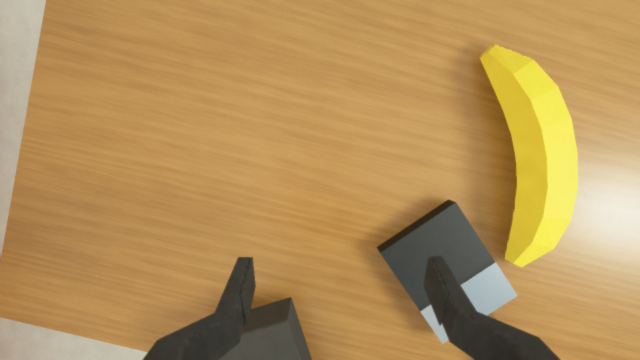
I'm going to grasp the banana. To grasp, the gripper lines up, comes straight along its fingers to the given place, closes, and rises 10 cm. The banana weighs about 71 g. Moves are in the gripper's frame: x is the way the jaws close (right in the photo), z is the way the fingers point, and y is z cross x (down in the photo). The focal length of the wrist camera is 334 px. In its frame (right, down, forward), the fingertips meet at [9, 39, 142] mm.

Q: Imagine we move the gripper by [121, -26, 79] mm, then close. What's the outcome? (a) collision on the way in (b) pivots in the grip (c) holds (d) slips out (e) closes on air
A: c

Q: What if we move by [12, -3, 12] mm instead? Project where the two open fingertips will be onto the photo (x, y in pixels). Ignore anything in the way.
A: [285, 247] and [445, 247]

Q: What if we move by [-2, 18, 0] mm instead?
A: [253, 302] and [416, 301]

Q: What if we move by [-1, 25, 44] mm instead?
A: [269, 253] and [395, 253]
